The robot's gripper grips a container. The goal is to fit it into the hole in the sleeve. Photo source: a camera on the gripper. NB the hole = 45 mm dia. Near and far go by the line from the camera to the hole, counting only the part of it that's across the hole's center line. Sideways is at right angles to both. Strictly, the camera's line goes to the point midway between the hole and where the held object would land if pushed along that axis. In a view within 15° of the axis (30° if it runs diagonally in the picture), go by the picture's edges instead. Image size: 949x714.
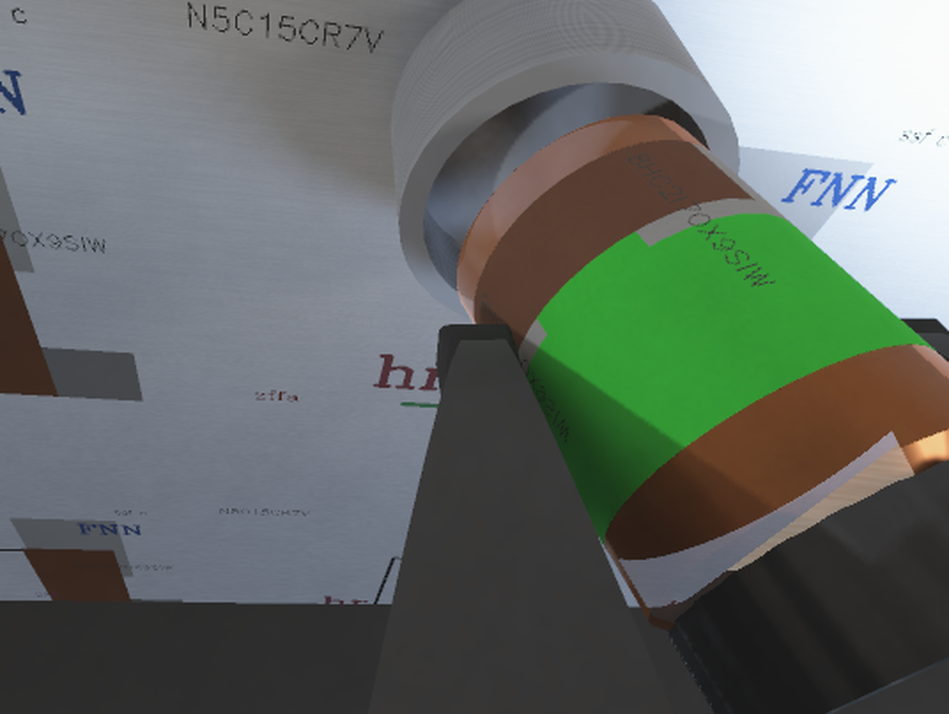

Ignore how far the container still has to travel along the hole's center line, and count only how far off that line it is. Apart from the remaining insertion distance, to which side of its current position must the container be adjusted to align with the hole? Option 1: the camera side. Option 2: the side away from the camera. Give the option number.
2

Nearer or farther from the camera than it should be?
nearer

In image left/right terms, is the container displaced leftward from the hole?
No

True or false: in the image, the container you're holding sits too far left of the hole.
False

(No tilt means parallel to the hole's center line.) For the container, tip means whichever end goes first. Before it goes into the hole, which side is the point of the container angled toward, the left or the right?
It's angled toward the left.

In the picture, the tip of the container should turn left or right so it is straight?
right

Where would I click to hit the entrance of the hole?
(564, 217)

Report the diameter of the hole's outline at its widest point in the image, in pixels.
300 px

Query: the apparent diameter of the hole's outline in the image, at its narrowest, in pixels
216 px

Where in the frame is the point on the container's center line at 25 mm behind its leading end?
(667, 348)

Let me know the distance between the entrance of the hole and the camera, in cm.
11.5 cm

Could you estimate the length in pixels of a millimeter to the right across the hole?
6.6

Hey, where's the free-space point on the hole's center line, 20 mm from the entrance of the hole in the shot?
(593, 307)

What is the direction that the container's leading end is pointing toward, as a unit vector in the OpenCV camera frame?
[-0.33, -0.73, 0.59]

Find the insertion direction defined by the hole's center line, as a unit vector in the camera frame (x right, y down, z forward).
[-0.05, -0.78, 0.62]

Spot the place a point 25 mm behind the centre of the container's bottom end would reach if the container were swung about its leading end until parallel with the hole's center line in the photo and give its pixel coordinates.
(614, 356)

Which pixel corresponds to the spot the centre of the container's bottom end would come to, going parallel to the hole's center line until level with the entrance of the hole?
(565, 208)
